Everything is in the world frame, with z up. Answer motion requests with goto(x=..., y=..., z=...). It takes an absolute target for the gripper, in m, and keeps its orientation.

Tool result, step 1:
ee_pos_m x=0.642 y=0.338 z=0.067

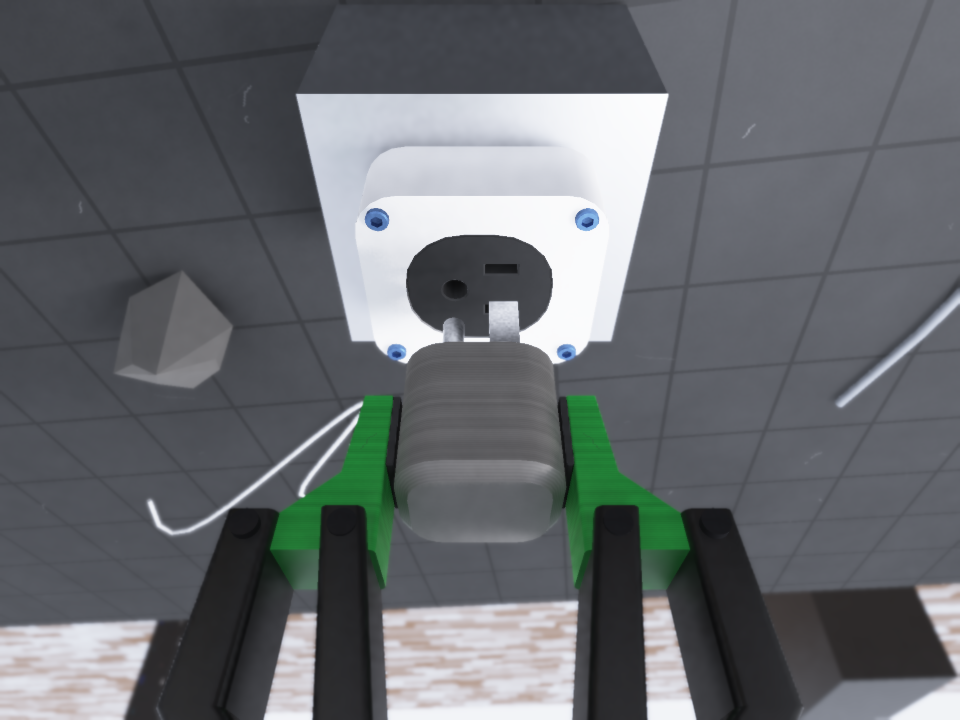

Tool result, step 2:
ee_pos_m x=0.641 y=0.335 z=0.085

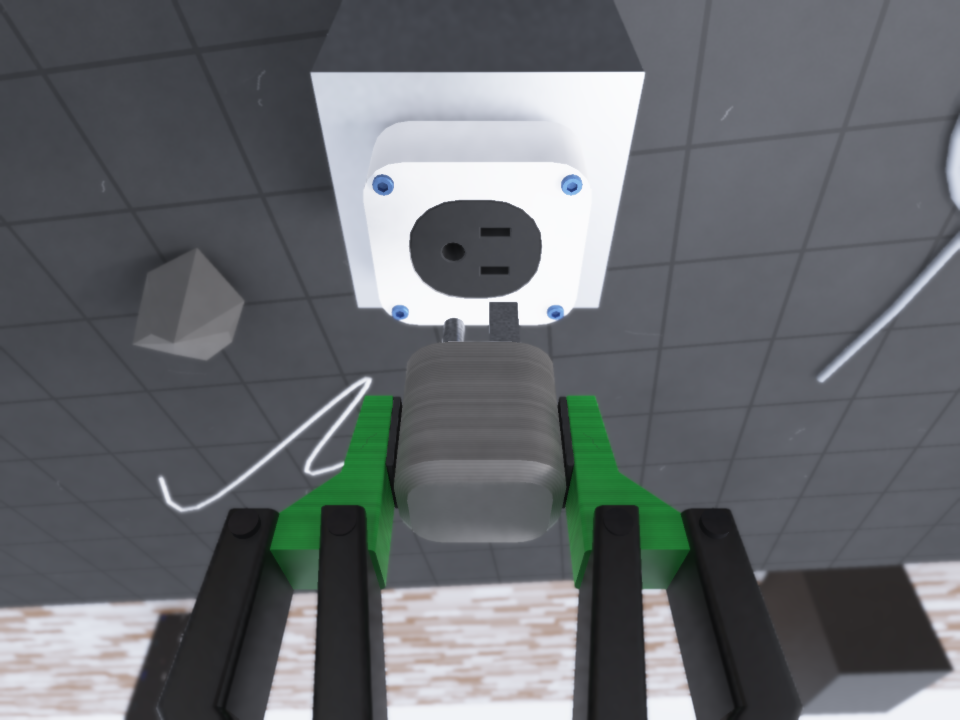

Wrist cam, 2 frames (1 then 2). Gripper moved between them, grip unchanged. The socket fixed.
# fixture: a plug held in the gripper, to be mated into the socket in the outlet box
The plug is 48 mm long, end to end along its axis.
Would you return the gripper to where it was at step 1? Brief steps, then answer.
Now at x=0.641 y=0.335 z=0.085
Move by x=0.001 y=0.003 z=-0.018
x: 0.641 + 0.001 = 0.642
y: 0.335 + 0.003 = 0.338
z: 0.085 - 0.018 = 0.067
So: goto(x=0.642, y=0.338, z=0.067)
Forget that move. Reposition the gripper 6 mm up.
goto(x=0.641, y=0.335, z=0.091)
